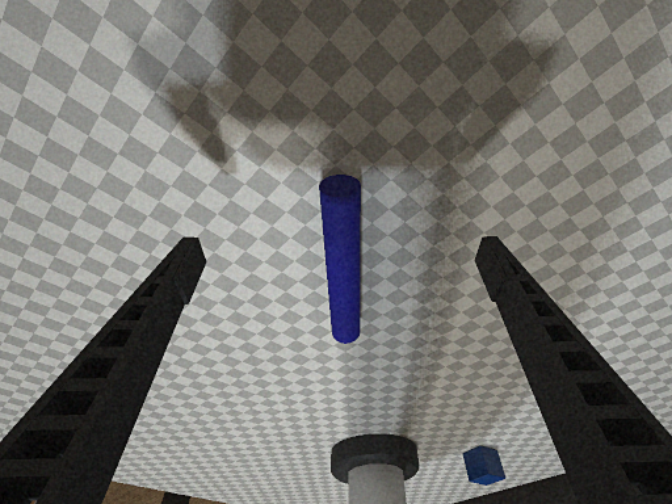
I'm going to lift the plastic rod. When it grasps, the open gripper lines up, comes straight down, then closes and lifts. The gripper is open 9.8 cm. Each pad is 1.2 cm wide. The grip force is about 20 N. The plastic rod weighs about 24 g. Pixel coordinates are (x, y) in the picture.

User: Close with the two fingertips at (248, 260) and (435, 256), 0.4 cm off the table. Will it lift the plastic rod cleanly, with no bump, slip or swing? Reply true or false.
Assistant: true
